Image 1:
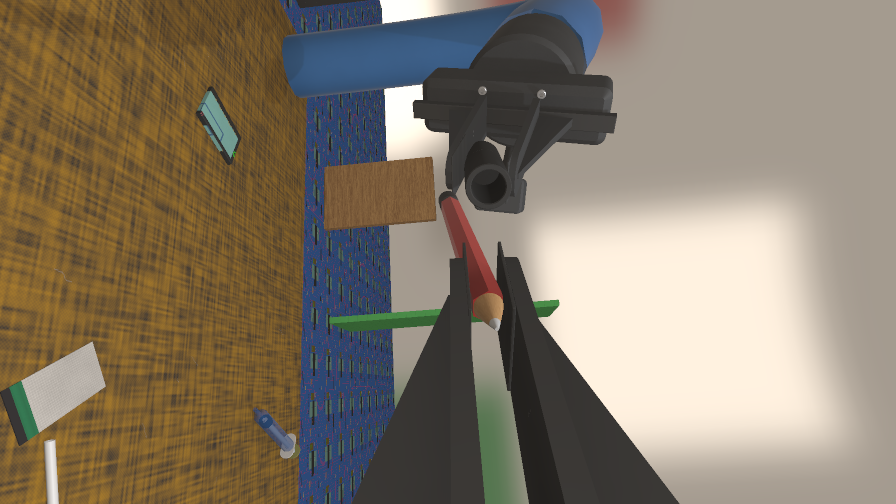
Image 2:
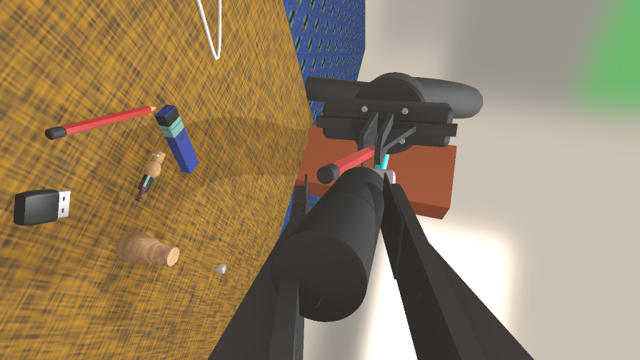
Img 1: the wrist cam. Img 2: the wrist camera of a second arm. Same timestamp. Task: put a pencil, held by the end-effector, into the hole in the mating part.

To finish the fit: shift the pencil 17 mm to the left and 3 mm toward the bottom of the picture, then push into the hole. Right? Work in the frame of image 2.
Not yet. That move goes the wrong way. Swing the pencil's tail end 7° to the left, pivoting on its leading end. Move the pencil 17 mm to the right and 3 mm toward the bottom of the picture. Then push it straight in.
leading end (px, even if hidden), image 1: [447, 199]
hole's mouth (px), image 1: [488, 187]
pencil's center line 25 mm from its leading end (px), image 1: [454, 216]
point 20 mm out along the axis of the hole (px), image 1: [491, 199]
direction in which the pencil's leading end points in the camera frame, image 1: [-0.09, -0.35, 0.93]
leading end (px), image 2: [324, 175]
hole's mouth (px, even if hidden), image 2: [360, 192]
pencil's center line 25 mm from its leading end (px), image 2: [341, 166]
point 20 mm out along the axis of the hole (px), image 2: [366, 179]
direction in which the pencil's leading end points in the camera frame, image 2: [-0.36, 0.20, -0.91]
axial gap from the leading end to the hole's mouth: 11 mm
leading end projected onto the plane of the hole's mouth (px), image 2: [317, 182]
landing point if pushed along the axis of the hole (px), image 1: [448, 192]
